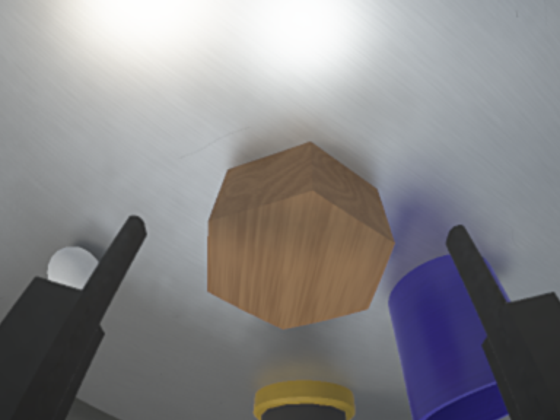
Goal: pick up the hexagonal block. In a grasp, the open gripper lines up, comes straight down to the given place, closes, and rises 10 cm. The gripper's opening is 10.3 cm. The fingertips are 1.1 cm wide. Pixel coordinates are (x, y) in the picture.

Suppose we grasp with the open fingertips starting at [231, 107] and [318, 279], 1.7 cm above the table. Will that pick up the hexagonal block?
No
